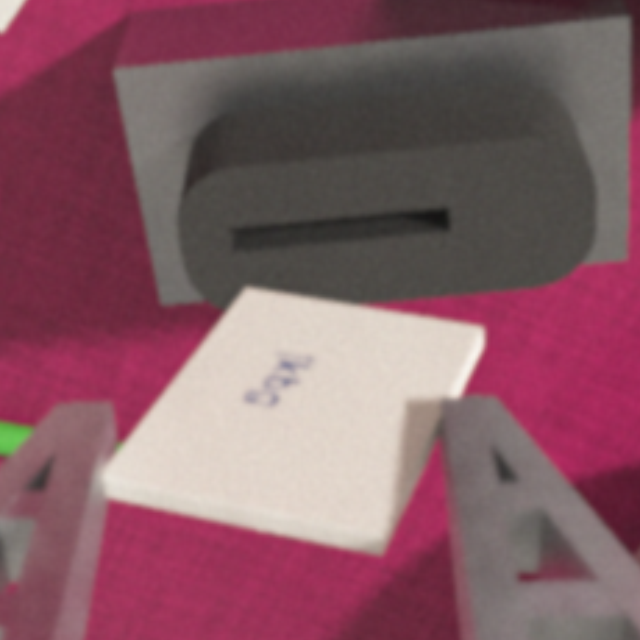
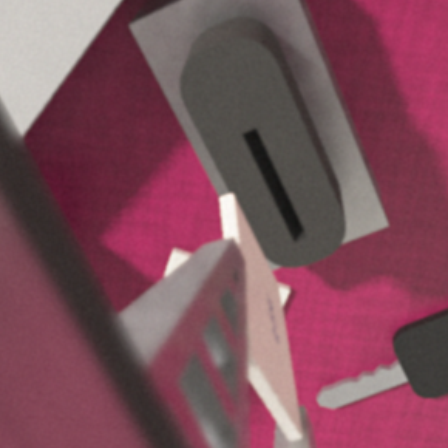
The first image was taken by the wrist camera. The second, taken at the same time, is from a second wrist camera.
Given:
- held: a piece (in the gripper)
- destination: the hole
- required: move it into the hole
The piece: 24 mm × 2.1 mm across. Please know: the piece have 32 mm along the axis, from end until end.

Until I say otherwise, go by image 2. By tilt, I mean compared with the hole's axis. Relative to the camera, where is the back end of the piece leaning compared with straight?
Away from the camera
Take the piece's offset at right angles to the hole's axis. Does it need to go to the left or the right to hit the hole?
right
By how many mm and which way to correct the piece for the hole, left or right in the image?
4.0 mm right
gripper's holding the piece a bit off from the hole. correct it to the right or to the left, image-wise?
to the right
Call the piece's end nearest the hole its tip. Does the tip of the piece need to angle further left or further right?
Further right
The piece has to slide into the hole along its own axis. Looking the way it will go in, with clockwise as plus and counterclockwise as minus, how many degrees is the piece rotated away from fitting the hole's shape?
+5°
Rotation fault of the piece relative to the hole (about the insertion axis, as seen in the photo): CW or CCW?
CW
